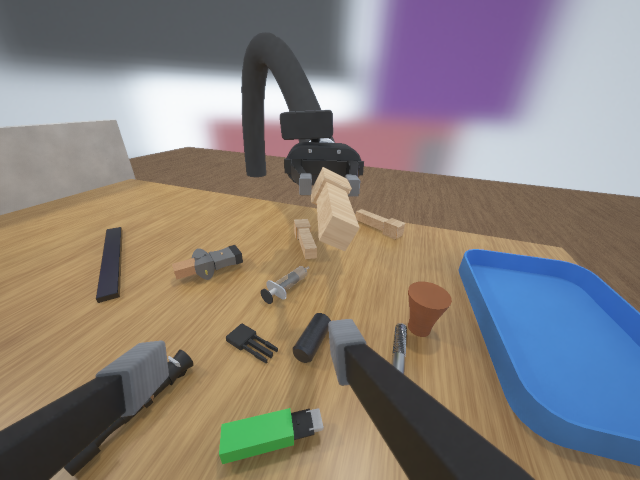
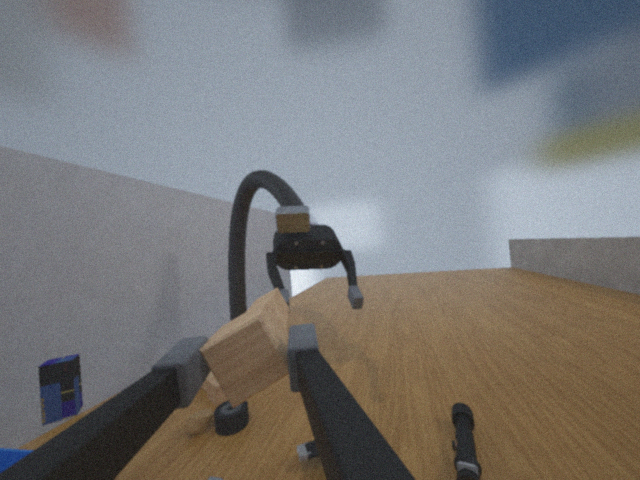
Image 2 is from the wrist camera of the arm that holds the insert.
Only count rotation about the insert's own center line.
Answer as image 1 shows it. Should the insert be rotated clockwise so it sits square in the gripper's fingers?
no

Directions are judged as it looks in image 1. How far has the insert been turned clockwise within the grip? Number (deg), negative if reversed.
24
